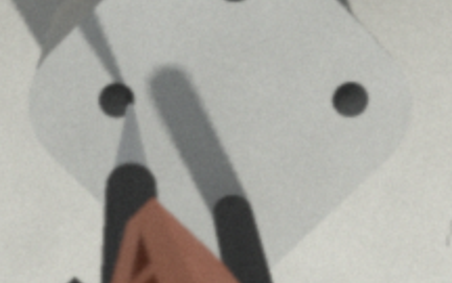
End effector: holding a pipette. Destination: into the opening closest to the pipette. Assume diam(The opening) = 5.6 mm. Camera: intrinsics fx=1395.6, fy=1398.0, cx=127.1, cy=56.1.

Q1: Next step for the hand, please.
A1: Shift the pipette 2.1 mm to the left. Then slide it straight in.
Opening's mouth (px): (116,100)
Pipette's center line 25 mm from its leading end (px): (130,151)
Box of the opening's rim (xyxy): [98, 82, 134, 118]
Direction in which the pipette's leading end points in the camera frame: [0.00, -0.20, 0.98]
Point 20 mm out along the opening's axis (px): (115,133)
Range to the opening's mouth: 21.3 cm
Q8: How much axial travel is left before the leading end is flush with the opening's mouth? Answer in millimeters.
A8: Hard to tell when looking along the axis: probably 0 to 14 mm. A side view would help.
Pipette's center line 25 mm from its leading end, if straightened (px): (130,151)
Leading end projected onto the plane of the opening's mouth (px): (130,102)
